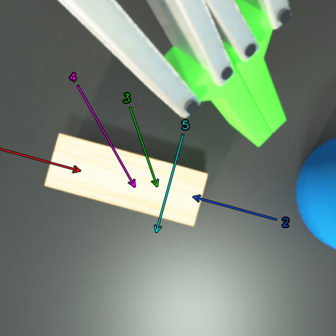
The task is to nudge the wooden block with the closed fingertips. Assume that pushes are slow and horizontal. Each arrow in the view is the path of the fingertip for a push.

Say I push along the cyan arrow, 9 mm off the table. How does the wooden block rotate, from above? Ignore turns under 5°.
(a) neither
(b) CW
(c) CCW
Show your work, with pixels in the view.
The push goes from (182, 134) to (156, 231).
In the view, it goes mostly down.
The center of mass is at (130, 179).
The push's line passes right of the center of mass.
Pushing down, right of the center of mass, turns it clockwise.
Answer: b
